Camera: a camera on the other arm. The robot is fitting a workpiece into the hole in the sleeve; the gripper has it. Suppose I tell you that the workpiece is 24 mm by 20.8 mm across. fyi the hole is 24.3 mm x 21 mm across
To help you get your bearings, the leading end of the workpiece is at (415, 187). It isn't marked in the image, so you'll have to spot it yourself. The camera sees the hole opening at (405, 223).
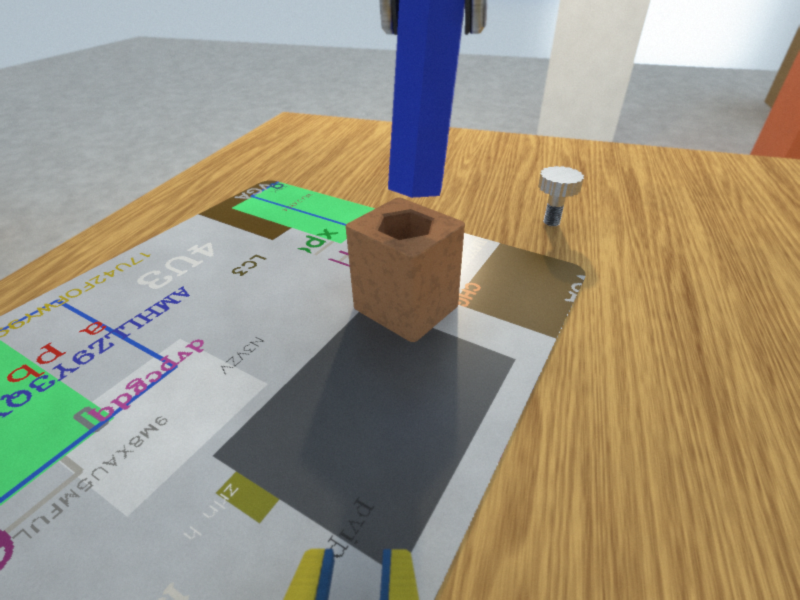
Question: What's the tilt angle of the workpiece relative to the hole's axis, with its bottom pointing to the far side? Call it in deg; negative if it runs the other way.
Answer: -6
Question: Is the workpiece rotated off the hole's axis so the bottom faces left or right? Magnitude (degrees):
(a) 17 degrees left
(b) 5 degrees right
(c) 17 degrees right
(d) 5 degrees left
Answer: d
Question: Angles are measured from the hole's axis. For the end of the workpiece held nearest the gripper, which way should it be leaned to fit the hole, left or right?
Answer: left
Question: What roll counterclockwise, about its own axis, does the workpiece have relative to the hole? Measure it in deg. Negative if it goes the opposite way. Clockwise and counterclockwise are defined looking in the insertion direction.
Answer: +2
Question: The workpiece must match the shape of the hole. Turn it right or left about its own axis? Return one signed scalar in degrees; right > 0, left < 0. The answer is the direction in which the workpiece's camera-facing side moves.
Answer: -2
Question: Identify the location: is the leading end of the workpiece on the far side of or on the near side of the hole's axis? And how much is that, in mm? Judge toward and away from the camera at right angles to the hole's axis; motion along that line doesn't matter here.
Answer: 4.3 mm to the far side
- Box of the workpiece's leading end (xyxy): [388, 179, 441, 197]
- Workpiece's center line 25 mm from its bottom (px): (421, 123)
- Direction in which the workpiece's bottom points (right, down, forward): [-0.08, 0.84, 0.54]
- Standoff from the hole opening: 14.0 mm
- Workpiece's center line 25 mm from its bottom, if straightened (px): (415, 124)
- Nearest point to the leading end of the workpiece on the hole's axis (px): (405, 192)
